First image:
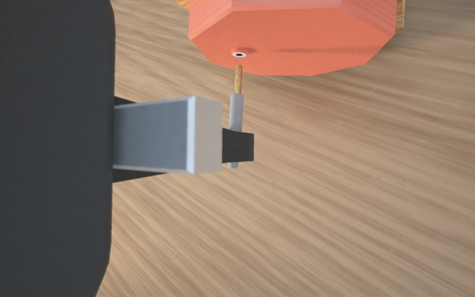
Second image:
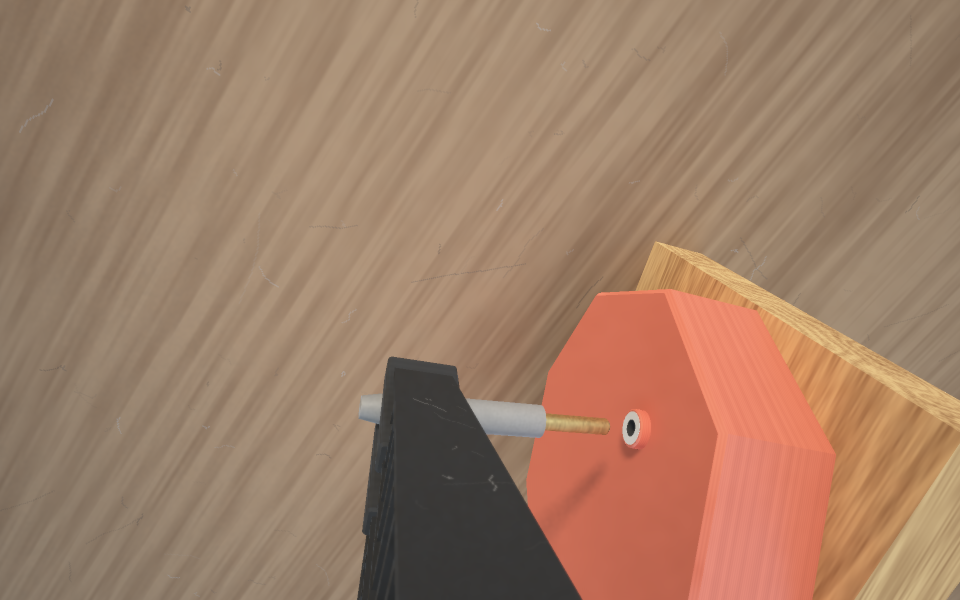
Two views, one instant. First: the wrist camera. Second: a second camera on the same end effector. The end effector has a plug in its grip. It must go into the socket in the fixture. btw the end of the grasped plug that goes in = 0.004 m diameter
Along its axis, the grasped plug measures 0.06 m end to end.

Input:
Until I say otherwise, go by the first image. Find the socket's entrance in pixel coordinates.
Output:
[239, 54]

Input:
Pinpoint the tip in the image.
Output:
[239, 65]

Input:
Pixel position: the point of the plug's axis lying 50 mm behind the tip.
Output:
[233, 150]

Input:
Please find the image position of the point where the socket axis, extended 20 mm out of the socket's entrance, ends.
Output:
[237, 88]

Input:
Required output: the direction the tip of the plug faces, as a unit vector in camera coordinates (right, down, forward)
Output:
[0.06, -0.99, 0.09]

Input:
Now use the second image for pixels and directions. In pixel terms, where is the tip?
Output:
[607, 426]

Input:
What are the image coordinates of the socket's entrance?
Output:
[631, 427]

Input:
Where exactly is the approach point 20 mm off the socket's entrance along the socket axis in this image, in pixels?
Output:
[556, 414]

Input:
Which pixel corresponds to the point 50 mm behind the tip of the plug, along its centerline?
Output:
[405, 410]

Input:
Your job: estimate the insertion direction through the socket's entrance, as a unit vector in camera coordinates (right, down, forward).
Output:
[0.95, 0.22, 0.20]

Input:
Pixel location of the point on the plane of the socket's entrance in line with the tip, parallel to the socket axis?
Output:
[630, 431]

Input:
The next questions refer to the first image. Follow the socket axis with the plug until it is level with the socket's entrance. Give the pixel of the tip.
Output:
[239, 54]

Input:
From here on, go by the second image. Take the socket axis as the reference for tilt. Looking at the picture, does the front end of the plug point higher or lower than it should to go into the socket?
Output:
higher

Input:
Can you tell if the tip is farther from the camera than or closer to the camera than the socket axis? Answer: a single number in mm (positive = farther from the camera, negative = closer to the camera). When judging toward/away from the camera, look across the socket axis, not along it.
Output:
0.0

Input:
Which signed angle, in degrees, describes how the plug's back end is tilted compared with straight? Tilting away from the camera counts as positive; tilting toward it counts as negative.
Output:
-3°
